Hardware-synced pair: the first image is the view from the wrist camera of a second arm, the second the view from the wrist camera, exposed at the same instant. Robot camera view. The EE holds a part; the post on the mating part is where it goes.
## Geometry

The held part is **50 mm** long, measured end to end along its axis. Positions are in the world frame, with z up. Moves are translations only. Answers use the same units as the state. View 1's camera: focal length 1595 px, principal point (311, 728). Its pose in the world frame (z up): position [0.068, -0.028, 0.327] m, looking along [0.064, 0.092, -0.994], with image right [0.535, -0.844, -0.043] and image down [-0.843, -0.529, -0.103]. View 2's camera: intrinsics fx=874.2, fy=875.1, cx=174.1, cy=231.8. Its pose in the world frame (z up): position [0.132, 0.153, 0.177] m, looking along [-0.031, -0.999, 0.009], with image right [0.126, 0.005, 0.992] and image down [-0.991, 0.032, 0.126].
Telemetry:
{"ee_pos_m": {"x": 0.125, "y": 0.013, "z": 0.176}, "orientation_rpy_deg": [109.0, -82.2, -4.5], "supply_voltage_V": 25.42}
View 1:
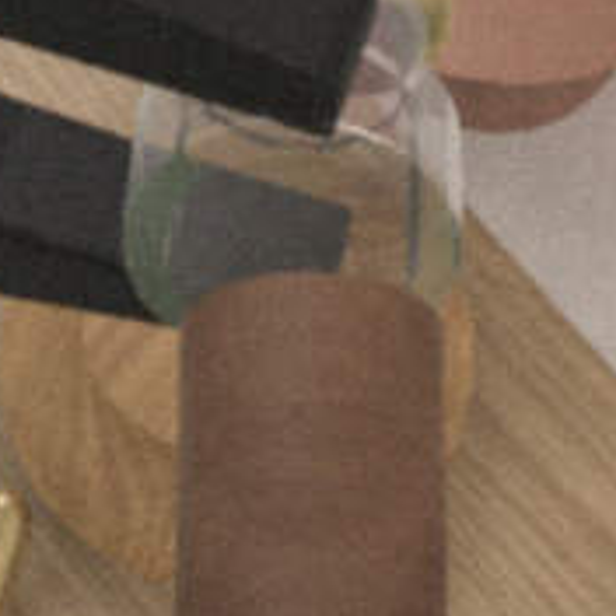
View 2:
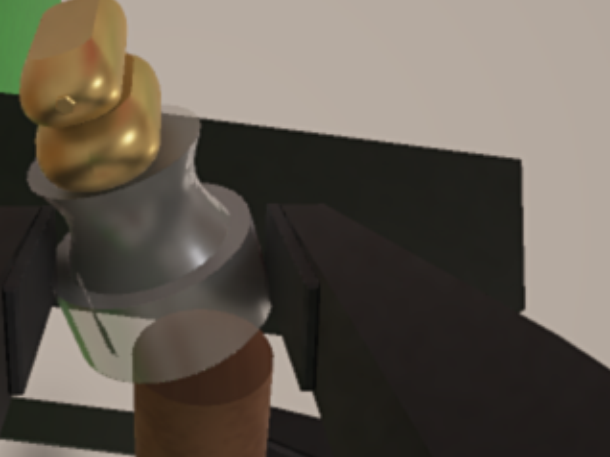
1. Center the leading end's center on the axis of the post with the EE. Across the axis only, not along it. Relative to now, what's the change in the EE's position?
{"x": 0.002, "y": -0.001, "z": 0.005}
